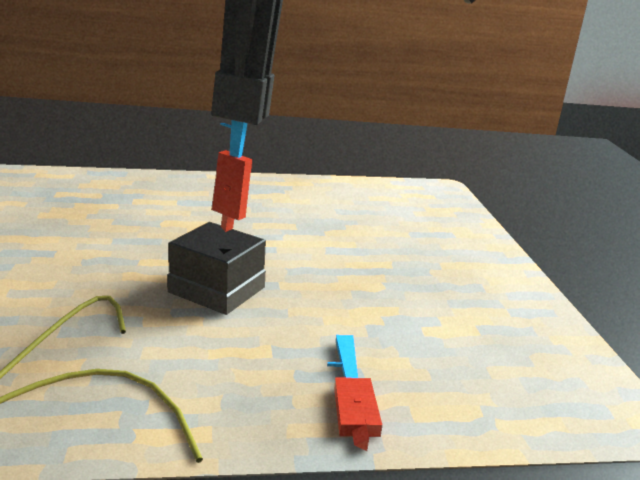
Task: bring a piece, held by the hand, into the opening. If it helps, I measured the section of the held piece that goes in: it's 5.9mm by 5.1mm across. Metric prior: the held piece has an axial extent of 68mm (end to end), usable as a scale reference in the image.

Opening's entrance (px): [224, 250]
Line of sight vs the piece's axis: 66°
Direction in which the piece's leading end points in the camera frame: [-0.17, 0.90, 0.39]
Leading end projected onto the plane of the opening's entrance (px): [226, 249]
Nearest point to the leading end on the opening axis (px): [224, 229]

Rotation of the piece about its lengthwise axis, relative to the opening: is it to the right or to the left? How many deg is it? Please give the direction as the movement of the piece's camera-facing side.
Hard to tell from this view: somewhere between 16° left and 21° right. A closer look or another angle would help.

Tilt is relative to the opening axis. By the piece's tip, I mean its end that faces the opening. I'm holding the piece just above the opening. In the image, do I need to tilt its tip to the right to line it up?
Yes
